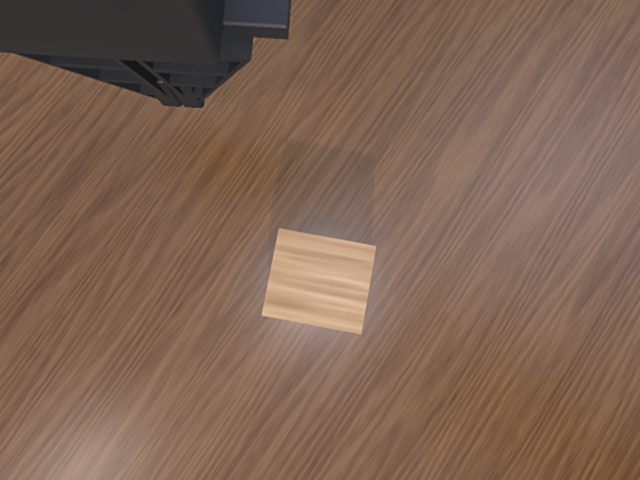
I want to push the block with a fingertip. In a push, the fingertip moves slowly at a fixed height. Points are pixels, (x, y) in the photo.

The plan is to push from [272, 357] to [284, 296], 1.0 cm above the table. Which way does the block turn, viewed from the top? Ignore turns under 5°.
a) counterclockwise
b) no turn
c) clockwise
c
